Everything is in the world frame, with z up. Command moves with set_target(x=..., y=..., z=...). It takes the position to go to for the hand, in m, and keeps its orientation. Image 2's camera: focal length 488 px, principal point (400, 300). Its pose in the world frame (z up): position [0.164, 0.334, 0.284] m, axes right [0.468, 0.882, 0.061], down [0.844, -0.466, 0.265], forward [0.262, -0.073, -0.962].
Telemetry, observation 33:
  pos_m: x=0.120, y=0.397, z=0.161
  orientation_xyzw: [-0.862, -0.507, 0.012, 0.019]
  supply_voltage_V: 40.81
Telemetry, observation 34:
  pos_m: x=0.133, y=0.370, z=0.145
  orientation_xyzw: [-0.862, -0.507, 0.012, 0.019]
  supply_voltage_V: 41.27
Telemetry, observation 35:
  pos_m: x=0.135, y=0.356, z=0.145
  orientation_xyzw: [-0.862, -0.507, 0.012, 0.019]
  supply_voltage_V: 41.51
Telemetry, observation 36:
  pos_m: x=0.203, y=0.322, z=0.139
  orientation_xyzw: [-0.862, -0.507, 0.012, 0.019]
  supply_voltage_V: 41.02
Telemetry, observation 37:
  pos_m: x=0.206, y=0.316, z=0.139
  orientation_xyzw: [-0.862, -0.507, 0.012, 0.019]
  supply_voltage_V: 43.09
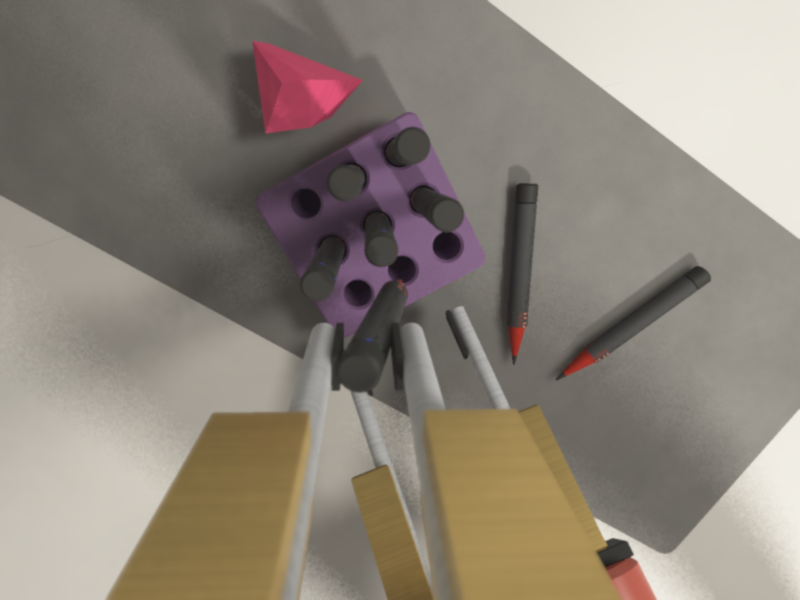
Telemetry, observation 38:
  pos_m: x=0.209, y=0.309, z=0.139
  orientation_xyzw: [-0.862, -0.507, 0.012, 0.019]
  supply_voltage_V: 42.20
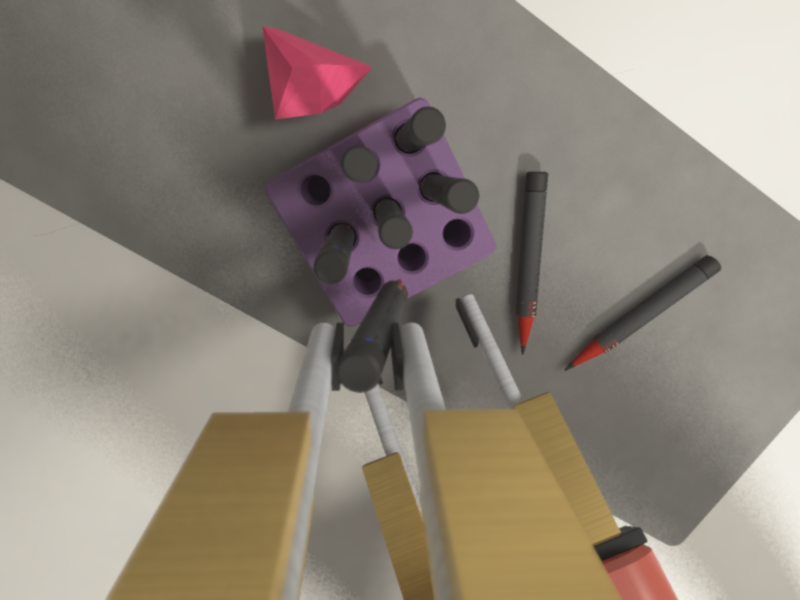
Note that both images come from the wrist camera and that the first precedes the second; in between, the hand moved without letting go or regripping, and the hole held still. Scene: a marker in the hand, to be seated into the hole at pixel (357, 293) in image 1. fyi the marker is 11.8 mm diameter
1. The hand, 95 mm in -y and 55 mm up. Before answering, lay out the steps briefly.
Now at x=0.209, y=0.309, z=0.139
Move by x=0.000, y=-0.095, z=0.055
x: 0.209 + 0.000 = 0.209
y: 0.309 - 0.095 = 0.214
z: 0.139 + 0.055 = 0.194
=> set_target(x=0.209, y=0.214, z=0.194)

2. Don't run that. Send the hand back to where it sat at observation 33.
set_target(x=0.120, y=0.397, z=0.161)

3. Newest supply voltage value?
42.20 V
